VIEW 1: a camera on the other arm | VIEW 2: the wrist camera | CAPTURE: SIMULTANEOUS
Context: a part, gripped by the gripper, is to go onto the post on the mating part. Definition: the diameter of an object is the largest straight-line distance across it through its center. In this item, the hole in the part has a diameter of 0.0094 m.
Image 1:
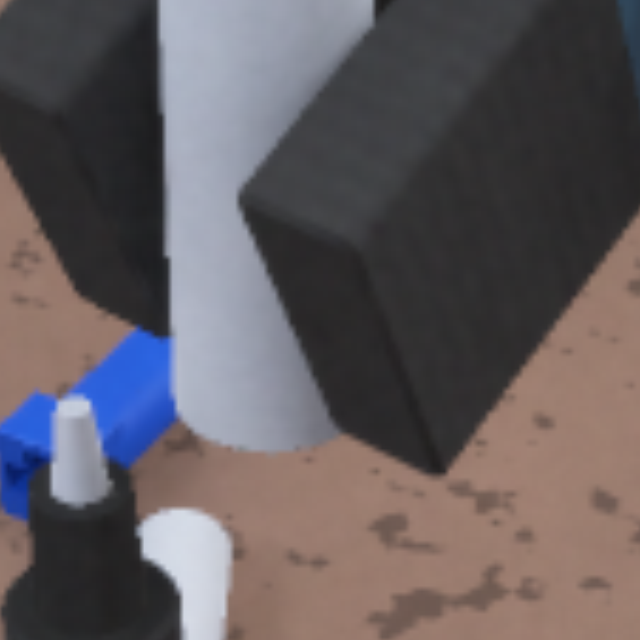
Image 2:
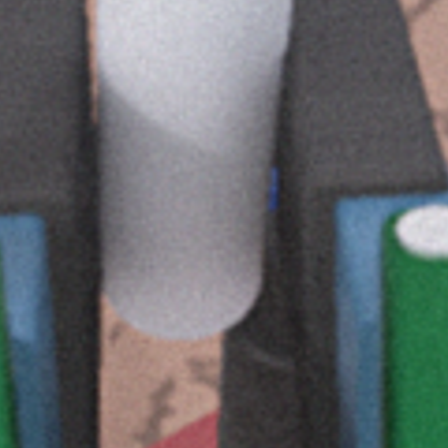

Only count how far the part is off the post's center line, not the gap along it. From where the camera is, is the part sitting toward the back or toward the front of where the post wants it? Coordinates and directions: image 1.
front

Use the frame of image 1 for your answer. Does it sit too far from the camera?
No.

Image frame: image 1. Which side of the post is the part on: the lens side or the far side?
the lens side

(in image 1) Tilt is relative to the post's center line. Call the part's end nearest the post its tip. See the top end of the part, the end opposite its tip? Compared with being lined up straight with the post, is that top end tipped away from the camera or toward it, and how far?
Away from the camera, 2 degrees.

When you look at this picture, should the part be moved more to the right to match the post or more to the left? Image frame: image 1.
left

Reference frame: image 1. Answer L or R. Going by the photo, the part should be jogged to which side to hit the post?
L

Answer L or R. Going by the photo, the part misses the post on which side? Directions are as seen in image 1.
R
